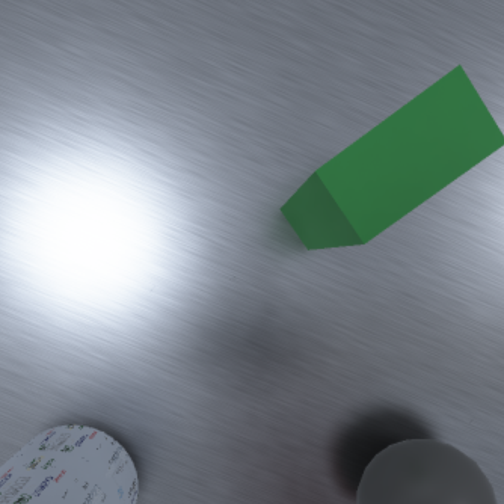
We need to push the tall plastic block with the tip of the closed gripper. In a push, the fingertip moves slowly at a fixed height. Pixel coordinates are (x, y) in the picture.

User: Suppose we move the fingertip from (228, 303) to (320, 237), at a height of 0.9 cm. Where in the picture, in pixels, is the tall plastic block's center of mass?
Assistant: (361, 185)

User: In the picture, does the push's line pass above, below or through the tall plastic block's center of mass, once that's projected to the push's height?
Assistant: Below it

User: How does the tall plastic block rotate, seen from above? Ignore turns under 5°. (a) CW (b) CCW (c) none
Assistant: b
